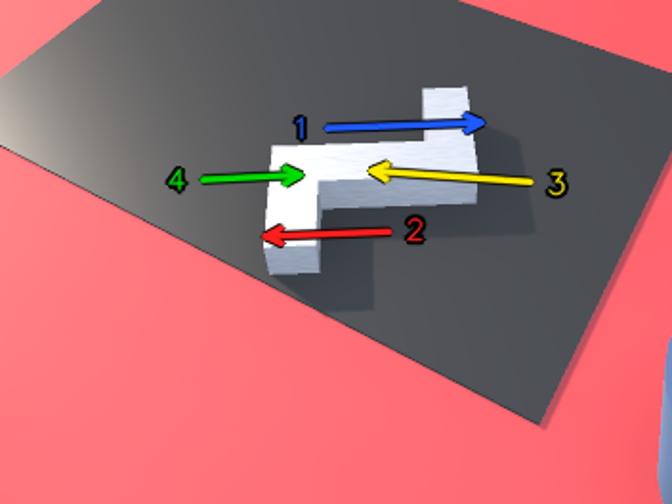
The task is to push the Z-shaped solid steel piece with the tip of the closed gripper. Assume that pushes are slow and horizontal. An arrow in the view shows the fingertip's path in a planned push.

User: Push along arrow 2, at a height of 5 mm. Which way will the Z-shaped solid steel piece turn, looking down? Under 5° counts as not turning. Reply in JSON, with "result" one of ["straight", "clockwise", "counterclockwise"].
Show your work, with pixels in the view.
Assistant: The push goes from [389, 231] to [266, 236].
In the view, it goes mostly left.
The center of mass is at [374, 174]. Projected to the push's height, it's at [374, 182].
The push's line passes below the center of mass.
Pushing left, below the center of mass, turns it clockwise.
Answer: {"result": "clockwise"}
